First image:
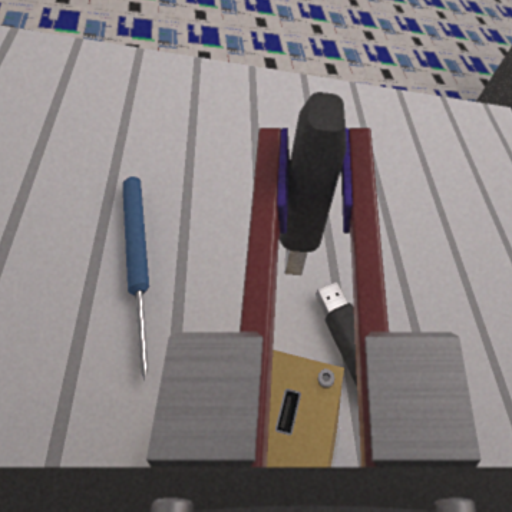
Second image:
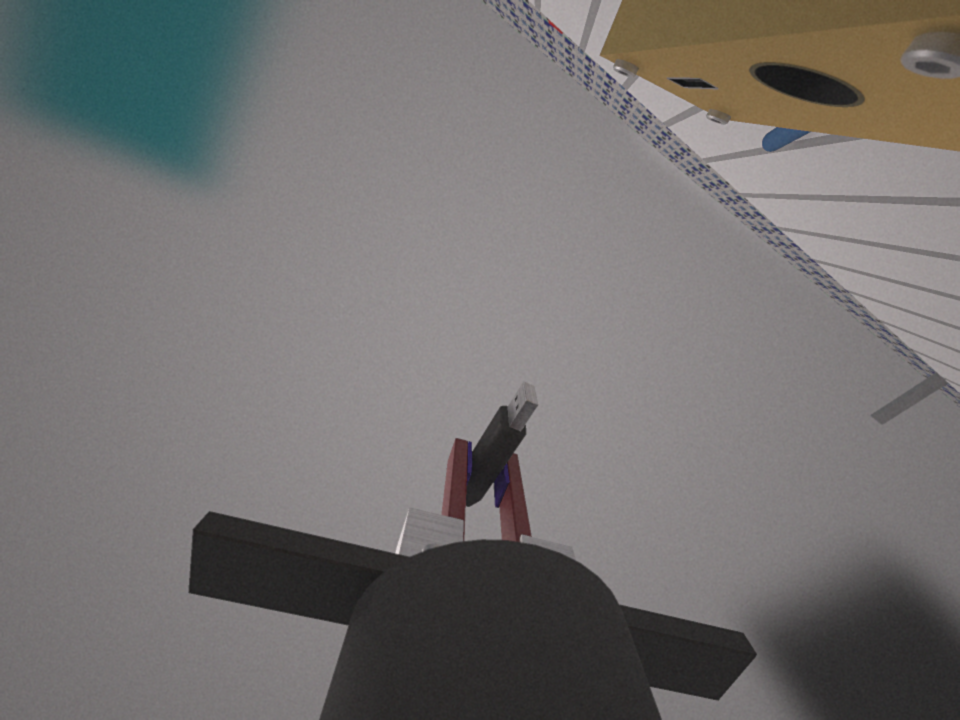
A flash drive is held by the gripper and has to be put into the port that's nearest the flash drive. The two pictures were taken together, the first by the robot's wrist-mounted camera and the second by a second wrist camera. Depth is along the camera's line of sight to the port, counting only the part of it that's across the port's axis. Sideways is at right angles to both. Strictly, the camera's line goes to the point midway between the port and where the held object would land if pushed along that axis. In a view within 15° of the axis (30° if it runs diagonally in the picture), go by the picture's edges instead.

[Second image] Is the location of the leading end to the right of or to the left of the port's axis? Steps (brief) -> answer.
Leading end at [530, 392], port at [691, 83]
Gap along the axis ≈ 88.7 mm
Pushed straight in, it lands at [698, 80]
Its miss has a component of 5.1 px to the right
Scale that way ≈ 4.69 px/mm
Offset = 5.1 / 4.69 = 1.1 mm
Answer: right

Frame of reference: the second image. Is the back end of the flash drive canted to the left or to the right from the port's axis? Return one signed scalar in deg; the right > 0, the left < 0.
-4

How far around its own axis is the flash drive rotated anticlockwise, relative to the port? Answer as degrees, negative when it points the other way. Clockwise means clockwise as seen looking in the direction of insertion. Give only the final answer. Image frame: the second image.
13

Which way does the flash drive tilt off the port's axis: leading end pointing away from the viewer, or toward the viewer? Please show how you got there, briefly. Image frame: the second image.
Leading end at [530, 392]
30 mm back along its center line: [489, 455]
If it were straight, that would be at [498, 452]
The difference has a component of 7.4 px toward the viewer
At about 1.88 px/mm, that's 7.4 / 1.88 = 3.9 mm
Its back end leans asin(3.9 / 30) = 7° that way, so its leading end points away from the viewer
Answer: away

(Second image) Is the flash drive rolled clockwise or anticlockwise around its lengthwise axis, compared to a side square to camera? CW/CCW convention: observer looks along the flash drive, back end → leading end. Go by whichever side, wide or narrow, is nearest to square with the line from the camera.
clockwise
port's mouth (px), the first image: [288, 411]
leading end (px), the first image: [294, 252]
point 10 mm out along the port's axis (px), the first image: [288, 395]
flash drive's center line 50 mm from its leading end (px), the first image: [325, 116]
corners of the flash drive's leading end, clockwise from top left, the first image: [286, 230], [303, 232], [302, 276], [284, 274]
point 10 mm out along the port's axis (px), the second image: [665, 132]
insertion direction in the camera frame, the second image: [0.33, -0.79, -0.52]
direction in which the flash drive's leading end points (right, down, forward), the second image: [0.44, -0.80, -0.41]
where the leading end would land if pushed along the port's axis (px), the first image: [289, 428]

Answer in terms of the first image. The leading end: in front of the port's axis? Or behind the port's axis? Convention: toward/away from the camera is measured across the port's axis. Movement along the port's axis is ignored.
in front

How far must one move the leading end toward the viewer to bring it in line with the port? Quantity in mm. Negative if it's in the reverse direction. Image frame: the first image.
-4.9

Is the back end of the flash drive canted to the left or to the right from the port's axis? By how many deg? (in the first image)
right, 7°

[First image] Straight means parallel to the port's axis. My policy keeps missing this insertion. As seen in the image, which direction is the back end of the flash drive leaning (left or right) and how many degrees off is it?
Right, 7 degrees
